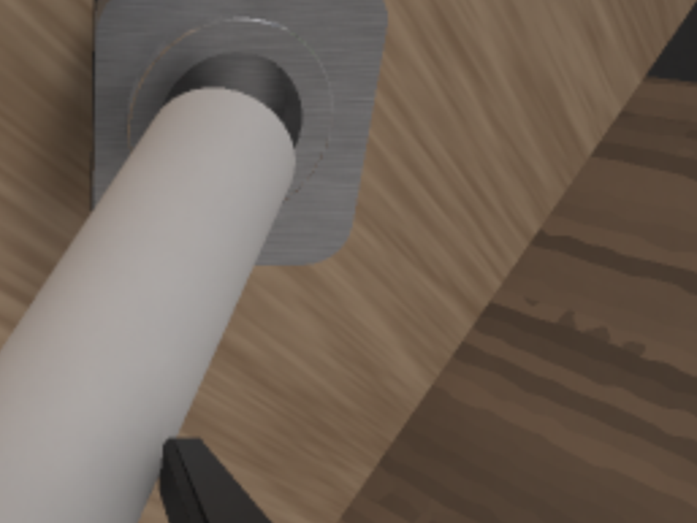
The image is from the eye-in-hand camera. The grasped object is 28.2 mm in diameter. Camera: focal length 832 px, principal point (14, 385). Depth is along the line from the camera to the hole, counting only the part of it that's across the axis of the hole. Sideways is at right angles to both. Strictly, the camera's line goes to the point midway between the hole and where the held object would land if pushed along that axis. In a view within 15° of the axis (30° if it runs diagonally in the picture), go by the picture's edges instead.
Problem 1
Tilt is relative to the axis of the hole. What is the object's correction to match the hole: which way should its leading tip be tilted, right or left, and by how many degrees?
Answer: Left, 30 degrees
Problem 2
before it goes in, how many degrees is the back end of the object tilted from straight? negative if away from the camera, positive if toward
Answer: -4°
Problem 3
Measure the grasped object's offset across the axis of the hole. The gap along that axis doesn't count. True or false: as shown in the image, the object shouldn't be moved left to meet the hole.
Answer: True
